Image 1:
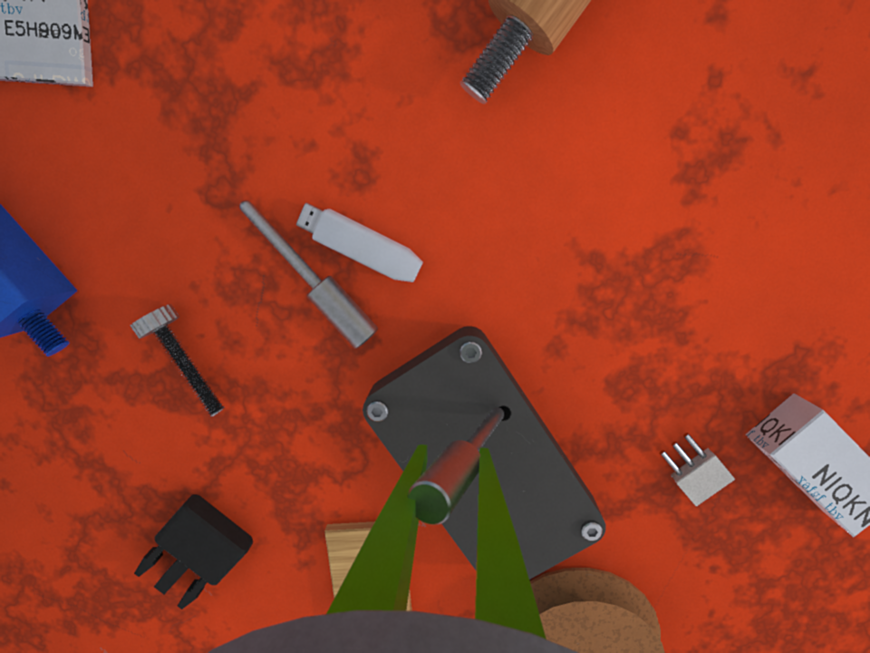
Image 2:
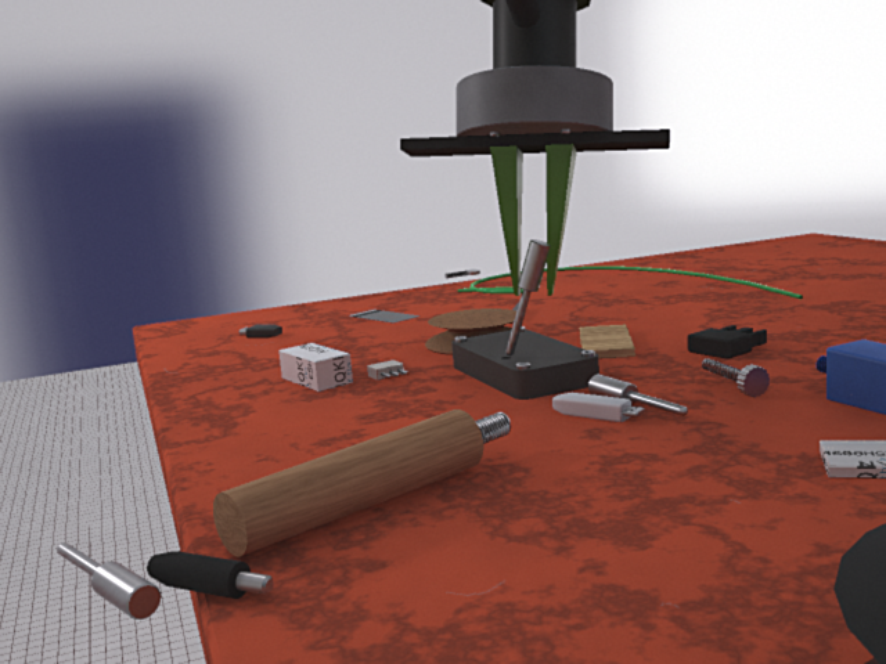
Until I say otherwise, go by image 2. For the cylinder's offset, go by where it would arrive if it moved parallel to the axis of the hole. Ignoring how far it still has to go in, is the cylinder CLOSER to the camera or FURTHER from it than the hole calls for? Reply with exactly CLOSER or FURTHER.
CLOSER
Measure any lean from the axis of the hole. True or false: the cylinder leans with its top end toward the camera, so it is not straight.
True
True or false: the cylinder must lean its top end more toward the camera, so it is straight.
False
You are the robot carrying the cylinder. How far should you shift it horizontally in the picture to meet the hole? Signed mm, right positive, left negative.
-1.3 mm
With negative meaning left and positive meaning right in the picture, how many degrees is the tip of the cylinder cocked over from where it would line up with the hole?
-18.9°
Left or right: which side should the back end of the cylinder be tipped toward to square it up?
Left
